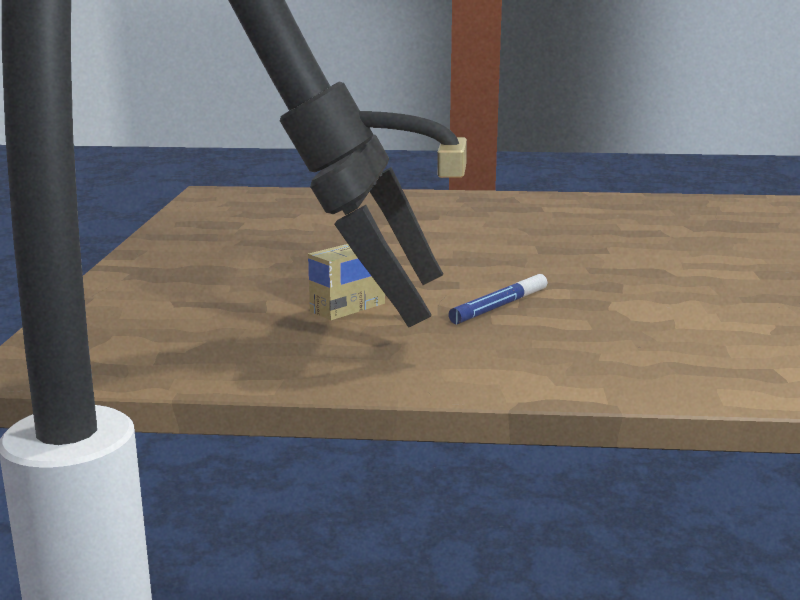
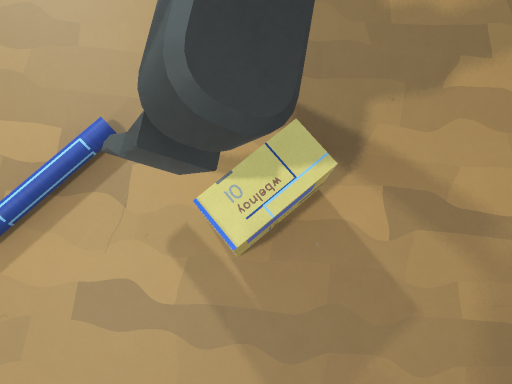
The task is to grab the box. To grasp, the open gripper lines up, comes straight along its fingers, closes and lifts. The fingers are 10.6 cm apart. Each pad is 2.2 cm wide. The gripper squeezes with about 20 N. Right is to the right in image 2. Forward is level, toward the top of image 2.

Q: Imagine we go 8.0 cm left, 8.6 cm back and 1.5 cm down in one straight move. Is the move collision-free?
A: Yes
